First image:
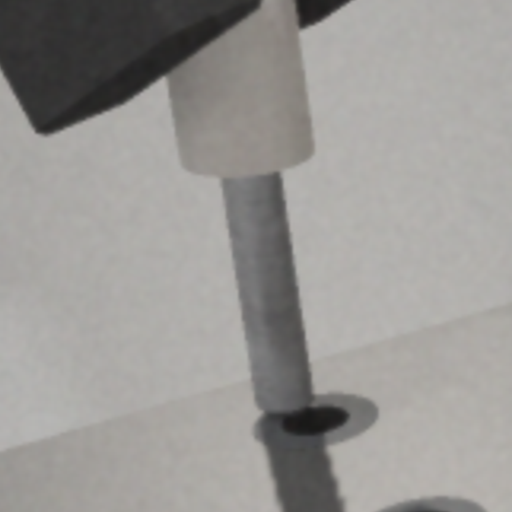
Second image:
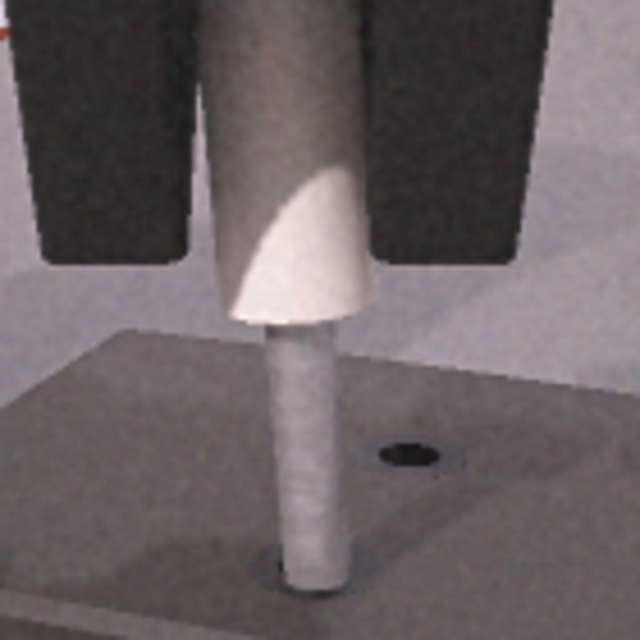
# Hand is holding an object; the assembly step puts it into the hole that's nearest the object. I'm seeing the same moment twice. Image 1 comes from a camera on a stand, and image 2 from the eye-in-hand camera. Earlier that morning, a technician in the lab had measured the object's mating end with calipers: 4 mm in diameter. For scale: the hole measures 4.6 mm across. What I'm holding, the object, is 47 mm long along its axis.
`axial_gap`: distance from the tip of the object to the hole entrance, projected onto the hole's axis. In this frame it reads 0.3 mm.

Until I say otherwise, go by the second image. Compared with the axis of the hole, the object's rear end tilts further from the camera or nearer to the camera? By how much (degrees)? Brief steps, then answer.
Bottom at (318, 584)
30 mm back along its center line: (282, 90)
If it were straight, that would be at (323, 89)
The difference has a component of 0.2 px nearer to the camera
At about 2.84 px/mm, that's 0.2 / 2.84 = 0.1 mm
Its rear end leans asin(0.1 / 30) = 0° that way
Final answer: 0°
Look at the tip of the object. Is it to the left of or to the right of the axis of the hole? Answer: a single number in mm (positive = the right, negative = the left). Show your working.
Bottom at (318, 584), hole at (315, 567)
Gap along the axis ≈ 0.3 mm
Pushed straight in, it lands at (318, 587)
Its miss has a component of 2.9 px to the right
Scale that way ≈ 16.21 px/mm
Offset = 2.9 / 16.21 = 0.2 mm
Final answer: 0.2
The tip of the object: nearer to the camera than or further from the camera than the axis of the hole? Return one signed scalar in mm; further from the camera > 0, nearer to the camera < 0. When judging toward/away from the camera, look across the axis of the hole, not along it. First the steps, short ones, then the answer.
The second image: bottom at (318, 584), hole at (315, 567)
The first image: bottom at (286, 409), hole at (315, 421)
Let g be the gap along the axis, d the offset away from the second image's camera, and s the offset to the right in the second image
s ≈ 0.2 mm
In the second image it looks -1.0 mm out along the axis: 0.9 g + 0.44 d = -1.0
In the first image it looks 1.1 mm out along the axis: 0.91 g - 0.33 d - 0.23 s = 1.1
Solving: g = 0.2 mm, d = -2.8 mm
Final answer: -2.8
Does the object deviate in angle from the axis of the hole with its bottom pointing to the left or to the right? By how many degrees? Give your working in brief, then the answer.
Bottom at (318, 584)
30 mm back along its center line: (282, 90)
If it were straight, that would be at (323, 89)
The difference has a component of 40.6 px to the left
At about 18.56 px/mm, that's 40.6 / 18.56 = 2.2 mm
Its rear end leans asin(2.2 / 30) = 4° that way, so its bottom points to the right
Final answer: 4° right
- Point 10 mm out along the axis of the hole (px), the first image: (286, 285)
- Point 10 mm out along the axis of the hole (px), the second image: (317, 417)
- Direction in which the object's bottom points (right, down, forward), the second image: [0.07, 0.87, 0.49]
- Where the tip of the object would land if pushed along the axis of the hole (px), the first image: (287, 412)
